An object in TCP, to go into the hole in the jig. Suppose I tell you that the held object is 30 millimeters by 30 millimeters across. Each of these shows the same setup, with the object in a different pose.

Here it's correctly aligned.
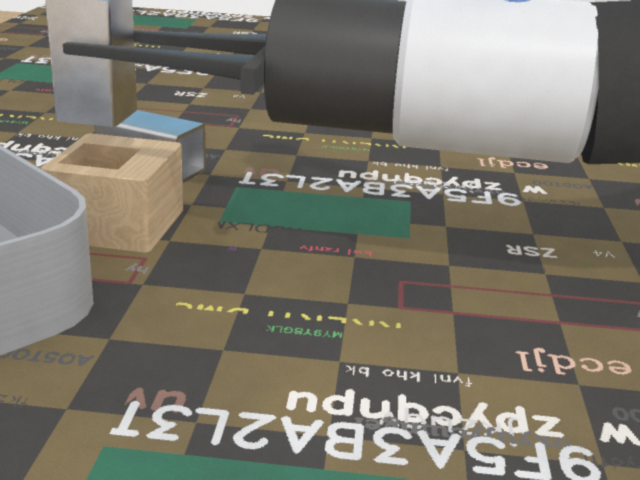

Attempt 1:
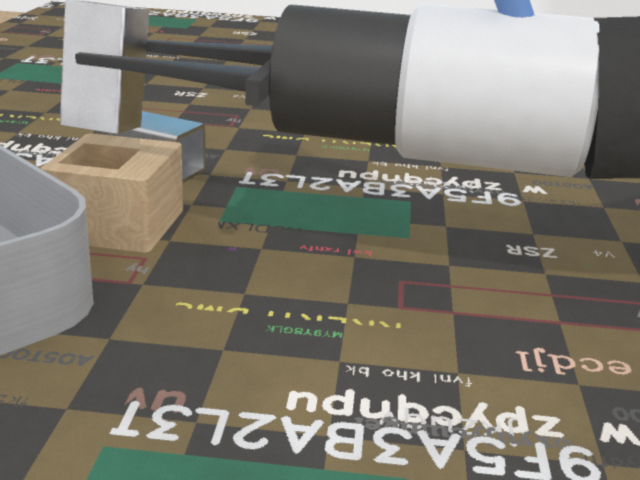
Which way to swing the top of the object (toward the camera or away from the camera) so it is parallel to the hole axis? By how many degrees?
8.7° toward
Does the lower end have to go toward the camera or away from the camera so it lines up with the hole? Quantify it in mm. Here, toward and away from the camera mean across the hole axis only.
1.3 mm toward
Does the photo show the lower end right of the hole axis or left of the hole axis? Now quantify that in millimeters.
1.5 mm right
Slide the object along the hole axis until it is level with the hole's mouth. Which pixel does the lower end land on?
(103, 154)
